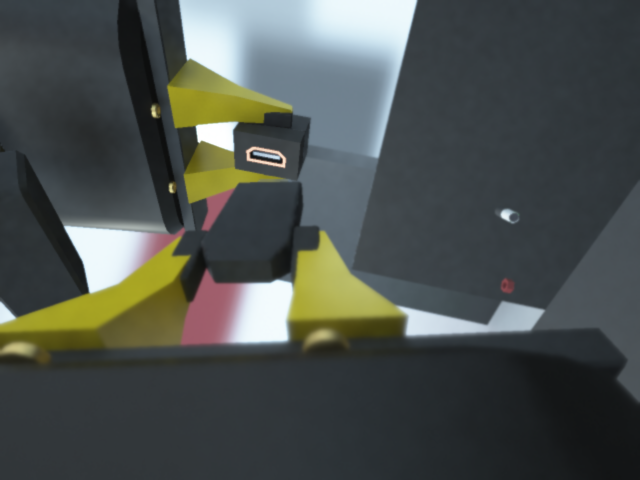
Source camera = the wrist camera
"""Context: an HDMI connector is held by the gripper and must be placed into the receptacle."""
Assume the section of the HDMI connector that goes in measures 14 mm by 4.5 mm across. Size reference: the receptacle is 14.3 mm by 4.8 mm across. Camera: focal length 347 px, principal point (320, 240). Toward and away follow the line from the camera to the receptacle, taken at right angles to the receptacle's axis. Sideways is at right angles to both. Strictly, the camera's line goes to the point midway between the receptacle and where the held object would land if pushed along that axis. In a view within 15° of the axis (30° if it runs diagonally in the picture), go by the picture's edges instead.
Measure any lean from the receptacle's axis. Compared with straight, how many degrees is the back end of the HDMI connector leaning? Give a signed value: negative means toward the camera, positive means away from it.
-14°
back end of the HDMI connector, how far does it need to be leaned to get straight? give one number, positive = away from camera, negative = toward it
+14°
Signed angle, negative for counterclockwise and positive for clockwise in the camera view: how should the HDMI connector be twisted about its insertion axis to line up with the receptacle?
10°
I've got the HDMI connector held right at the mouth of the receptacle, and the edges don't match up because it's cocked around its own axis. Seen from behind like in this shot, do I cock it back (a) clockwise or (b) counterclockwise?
a
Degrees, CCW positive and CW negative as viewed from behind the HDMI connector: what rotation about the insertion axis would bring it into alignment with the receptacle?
-10°
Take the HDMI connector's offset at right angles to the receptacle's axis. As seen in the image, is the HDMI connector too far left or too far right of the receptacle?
Too far right
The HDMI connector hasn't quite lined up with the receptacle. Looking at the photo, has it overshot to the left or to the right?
It has overshot to the right.
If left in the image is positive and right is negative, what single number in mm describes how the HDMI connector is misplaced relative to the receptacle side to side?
-7.6 mm
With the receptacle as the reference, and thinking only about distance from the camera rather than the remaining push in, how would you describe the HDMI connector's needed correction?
Further from the camera
